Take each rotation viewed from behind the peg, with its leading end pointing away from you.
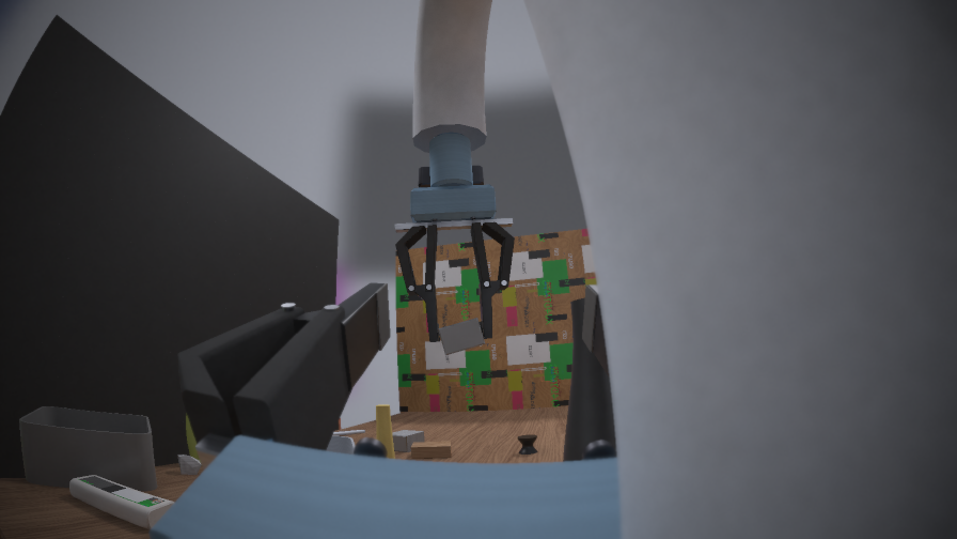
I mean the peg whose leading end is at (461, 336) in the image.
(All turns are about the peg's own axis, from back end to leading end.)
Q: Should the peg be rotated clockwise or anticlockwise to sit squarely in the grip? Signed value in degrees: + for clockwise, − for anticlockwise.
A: -12
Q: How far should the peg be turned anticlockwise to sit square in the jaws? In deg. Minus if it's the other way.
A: 12
